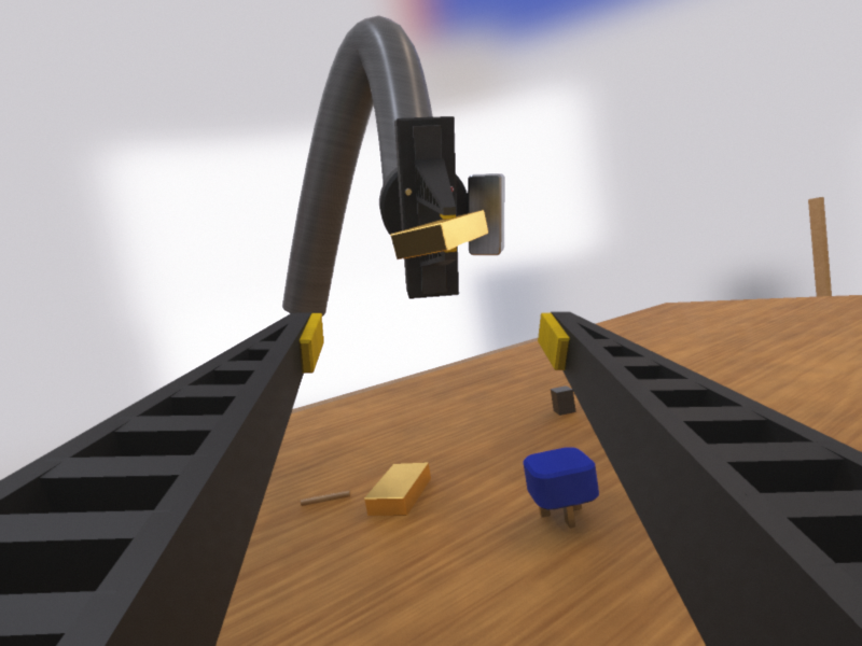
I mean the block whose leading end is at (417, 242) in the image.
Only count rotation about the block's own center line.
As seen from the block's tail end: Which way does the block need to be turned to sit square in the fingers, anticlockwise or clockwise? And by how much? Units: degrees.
Anticlockwise, 13.1°
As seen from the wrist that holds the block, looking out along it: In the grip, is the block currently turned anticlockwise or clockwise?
Clockwise
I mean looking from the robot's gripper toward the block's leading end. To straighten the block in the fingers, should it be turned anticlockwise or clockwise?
Anticlockwise
